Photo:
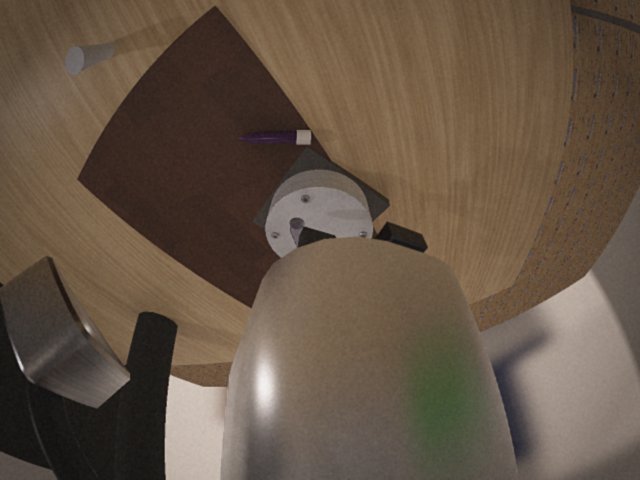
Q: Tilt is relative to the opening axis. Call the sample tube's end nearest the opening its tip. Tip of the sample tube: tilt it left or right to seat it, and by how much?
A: Right by 15.9°
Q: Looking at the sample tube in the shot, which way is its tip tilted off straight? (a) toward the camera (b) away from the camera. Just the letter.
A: b
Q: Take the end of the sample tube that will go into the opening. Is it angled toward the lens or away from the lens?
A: Away from the lens
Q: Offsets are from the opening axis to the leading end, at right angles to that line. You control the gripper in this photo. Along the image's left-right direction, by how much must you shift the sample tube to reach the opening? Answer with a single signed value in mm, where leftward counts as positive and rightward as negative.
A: -2.2 mm
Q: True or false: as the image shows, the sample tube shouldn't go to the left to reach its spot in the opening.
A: True
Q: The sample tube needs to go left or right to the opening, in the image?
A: Right
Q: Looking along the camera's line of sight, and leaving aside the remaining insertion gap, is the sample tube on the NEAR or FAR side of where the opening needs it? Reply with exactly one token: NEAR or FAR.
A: NEAR
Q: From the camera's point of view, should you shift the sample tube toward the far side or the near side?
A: The far side
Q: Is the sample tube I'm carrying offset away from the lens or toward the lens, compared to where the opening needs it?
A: It's offset toward the lens.
